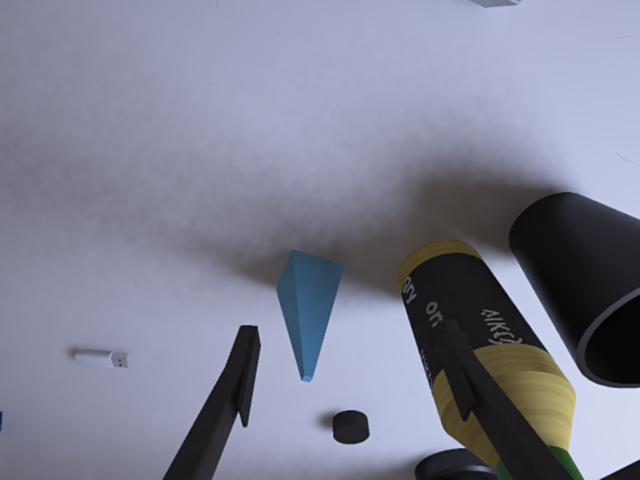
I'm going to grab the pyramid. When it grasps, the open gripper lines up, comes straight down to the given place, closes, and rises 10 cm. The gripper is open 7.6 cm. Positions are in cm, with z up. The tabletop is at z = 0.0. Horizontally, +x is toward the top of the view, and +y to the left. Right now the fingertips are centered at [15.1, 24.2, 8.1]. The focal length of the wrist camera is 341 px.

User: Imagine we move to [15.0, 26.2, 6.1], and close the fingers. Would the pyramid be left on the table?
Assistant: Yes

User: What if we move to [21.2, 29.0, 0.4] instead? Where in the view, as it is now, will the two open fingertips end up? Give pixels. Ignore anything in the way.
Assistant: [176, 143] and [321, 139]

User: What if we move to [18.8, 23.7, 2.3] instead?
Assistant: [276, 200] and [423, 196]
